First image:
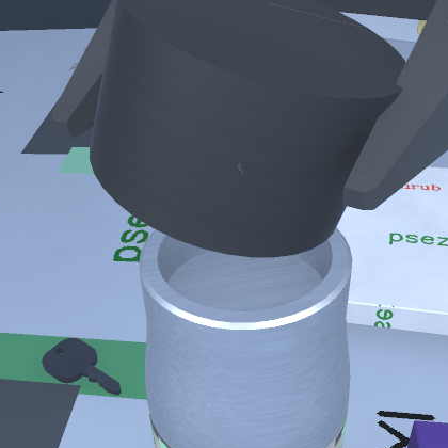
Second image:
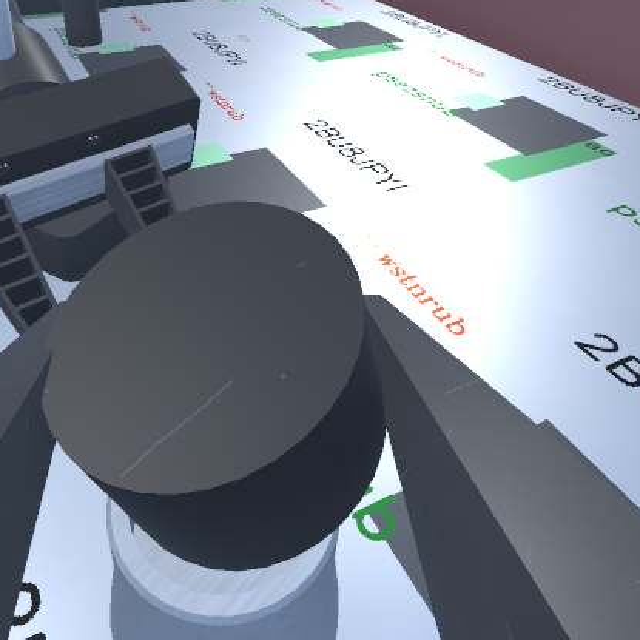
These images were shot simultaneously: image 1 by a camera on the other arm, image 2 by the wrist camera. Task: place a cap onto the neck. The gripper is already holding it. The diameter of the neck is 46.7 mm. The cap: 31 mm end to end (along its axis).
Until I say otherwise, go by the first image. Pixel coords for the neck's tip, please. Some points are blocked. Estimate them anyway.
(243, 252)
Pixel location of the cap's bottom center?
(216, 175)
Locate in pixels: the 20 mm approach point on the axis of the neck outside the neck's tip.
(241, 173)
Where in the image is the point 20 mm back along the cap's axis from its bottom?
(247, 82)
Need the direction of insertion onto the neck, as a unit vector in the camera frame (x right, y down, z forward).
[0.09, 0.75, 0.65]
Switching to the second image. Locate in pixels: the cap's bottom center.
(247, 413)
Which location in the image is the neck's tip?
(224, 489)
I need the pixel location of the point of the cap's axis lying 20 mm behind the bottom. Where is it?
(217, 355)
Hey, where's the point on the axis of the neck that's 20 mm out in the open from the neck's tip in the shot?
(224, 424)
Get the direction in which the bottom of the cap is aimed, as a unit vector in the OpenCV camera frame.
[0.24, 0.73, 0.64]
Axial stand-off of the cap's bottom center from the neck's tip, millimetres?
19.8 mm
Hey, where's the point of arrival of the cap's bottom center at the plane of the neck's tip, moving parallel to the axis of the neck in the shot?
(246, 477)
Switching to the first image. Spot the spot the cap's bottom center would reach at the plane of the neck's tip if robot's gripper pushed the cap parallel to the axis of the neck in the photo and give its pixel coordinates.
(220, 252)
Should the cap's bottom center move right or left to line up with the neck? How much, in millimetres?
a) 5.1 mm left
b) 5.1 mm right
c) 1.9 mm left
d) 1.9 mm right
b
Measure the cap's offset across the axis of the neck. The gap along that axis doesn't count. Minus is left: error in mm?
-5.1 mm
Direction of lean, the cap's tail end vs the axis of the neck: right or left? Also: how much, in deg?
19 degrees right
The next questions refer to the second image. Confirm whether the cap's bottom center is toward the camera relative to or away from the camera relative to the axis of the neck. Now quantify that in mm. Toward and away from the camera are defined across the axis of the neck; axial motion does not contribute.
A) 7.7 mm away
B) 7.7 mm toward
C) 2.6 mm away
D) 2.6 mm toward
C
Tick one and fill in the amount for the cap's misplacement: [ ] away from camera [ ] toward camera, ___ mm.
Away from camera, 2.6 mm
